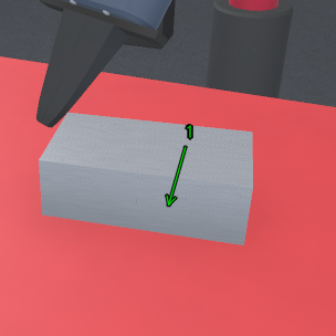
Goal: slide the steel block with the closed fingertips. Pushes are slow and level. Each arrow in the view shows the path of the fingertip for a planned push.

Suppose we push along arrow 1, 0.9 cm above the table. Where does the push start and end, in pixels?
From (185, 146) to (168, 205)

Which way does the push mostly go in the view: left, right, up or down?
down

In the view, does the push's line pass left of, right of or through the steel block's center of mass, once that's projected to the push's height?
Right of it

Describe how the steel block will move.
It slides, and turns clockwise by about 35° (seen from above).
